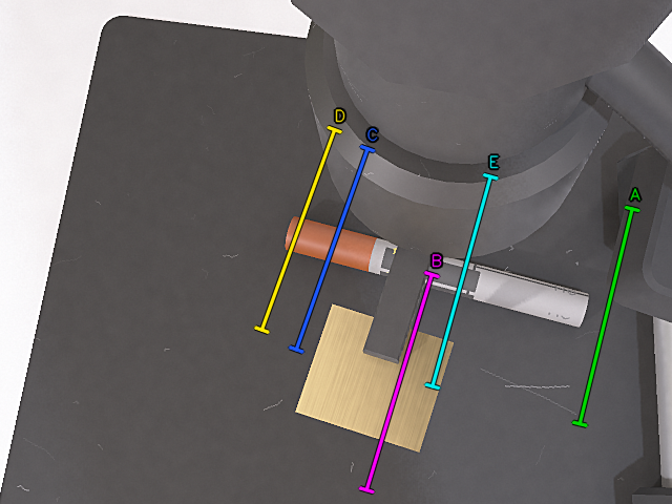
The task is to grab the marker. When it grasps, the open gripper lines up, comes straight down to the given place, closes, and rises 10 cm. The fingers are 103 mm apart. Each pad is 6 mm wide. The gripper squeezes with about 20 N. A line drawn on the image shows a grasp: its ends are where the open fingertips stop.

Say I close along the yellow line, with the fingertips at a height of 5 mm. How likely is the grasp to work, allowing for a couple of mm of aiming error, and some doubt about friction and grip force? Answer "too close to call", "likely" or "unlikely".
likely
